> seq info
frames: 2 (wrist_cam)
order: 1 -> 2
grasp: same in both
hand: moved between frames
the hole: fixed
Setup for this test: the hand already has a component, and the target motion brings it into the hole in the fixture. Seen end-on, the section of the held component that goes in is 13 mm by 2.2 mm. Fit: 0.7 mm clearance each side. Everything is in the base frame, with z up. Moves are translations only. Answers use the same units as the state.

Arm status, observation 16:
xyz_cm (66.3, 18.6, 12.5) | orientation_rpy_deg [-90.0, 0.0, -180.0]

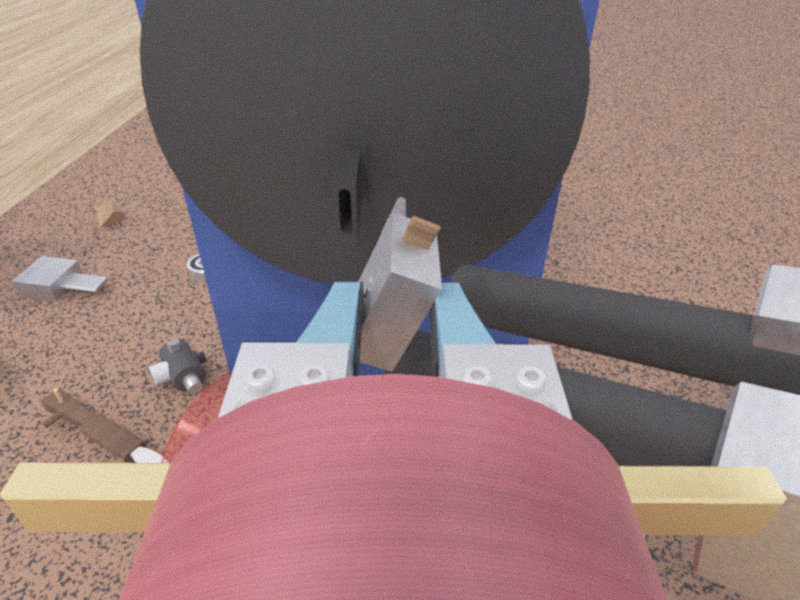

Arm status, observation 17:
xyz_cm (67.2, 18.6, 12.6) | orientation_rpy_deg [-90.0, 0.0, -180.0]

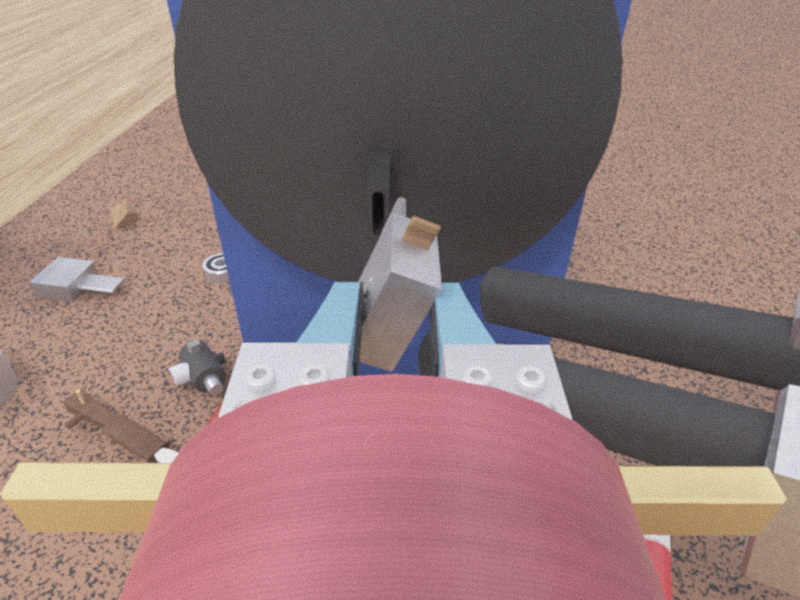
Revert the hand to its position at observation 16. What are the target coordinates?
(66.3, 18.6, 12.5)
